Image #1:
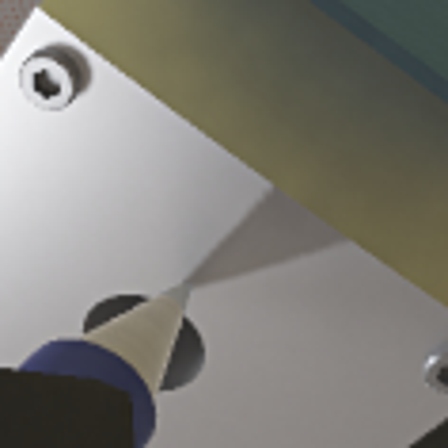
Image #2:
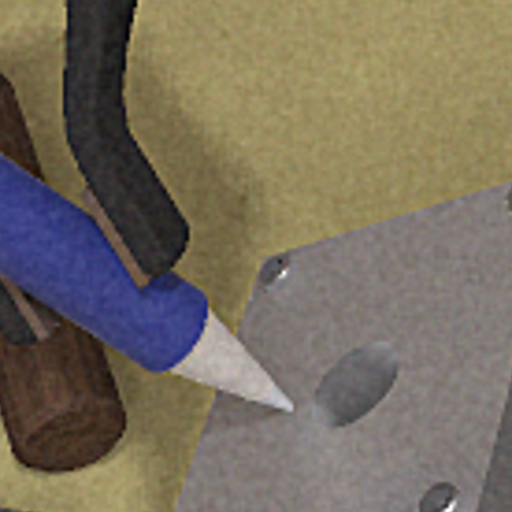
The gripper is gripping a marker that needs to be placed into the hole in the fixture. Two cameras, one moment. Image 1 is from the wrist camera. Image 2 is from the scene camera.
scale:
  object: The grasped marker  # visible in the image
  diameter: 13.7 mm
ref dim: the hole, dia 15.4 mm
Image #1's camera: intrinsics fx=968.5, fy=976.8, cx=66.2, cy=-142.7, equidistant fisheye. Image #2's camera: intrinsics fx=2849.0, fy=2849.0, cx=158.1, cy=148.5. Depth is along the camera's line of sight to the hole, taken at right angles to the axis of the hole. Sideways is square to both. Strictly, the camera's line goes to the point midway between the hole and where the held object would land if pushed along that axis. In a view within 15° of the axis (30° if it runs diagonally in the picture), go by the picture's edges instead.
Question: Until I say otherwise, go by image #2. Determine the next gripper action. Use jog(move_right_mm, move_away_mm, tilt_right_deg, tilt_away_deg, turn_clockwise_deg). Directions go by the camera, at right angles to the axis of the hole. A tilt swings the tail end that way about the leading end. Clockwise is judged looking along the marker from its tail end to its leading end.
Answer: jog(9.1, -7.3, 9, 4, 0)
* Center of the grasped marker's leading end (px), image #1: [186, 286]
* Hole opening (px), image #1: [142, 344]
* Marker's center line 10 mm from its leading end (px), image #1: [150, 328]
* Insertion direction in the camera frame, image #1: [0.37, -0.22, 0.90]
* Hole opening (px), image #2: [355, 384]
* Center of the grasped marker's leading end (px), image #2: [290, 407]
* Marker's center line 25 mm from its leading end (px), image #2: [170, 328]
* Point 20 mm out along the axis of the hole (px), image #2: [271, 298]
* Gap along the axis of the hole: 0 mm
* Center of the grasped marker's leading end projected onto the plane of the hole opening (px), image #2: [291, 408]
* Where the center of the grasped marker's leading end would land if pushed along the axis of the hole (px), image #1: [186, 285]

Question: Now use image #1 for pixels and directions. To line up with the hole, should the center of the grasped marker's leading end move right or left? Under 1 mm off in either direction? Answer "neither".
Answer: Left

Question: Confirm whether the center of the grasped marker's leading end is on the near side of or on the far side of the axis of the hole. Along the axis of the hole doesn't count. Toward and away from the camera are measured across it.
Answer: Near side

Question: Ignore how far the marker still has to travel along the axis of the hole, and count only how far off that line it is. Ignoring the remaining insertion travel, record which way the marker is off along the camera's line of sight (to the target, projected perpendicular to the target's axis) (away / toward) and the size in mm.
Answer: Toward, 12 mm
